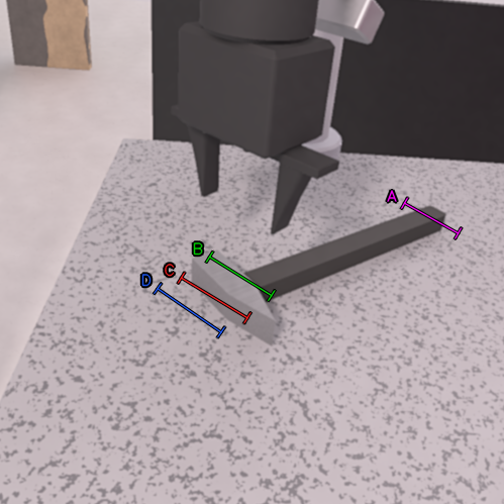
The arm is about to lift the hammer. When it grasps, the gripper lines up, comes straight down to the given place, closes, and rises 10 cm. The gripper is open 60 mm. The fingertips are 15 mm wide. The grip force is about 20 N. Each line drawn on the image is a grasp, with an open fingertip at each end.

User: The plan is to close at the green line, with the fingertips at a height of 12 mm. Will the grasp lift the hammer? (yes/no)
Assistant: yes
